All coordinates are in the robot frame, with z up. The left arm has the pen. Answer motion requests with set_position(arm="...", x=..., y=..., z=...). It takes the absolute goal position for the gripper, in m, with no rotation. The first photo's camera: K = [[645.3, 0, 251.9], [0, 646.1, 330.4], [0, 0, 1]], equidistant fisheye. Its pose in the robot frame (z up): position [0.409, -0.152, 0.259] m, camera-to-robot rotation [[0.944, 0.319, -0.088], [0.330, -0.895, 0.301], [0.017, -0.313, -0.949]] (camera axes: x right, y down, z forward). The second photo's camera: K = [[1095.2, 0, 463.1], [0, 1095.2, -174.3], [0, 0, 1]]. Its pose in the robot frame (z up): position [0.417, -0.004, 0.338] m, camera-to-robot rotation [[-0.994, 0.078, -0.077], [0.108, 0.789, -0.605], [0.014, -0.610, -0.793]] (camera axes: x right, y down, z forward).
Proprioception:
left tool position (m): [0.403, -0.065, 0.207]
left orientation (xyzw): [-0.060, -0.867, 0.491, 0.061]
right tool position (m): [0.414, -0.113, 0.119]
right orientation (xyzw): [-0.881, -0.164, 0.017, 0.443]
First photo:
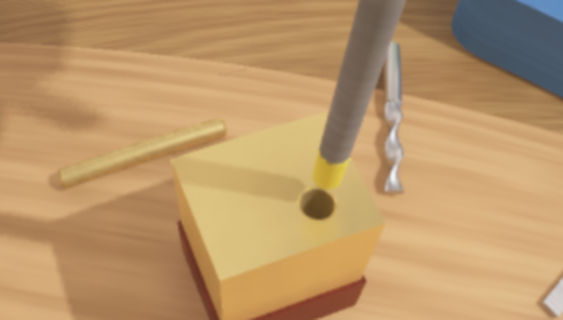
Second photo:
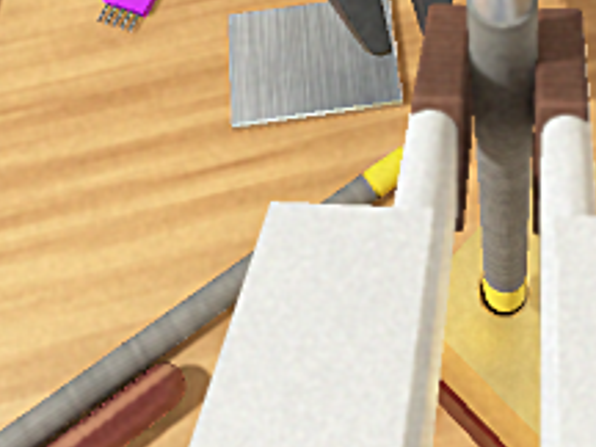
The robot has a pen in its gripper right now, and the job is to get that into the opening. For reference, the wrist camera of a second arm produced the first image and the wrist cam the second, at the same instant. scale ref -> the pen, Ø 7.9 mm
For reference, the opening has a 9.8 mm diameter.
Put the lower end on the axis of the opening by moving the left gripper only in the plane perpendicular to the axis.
set_position(arm="left", x=0.402, y=-0.068, z=0.207)
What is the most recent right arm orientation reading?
[-0.881, -0.164, 0.017, 0.443]
